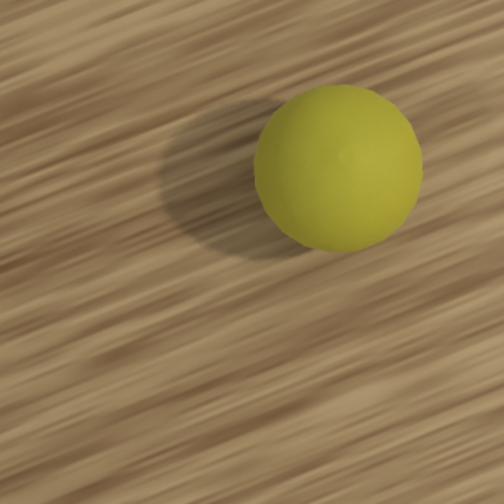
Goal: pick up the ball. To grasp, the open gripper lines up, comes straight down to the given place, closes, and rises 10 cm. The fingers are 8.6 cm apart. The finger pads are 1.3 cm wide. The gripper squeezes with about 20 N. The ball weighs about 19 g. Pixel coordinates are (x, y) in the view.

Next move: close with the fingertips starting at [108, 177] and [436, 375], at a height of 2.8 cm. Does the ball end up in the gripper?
No
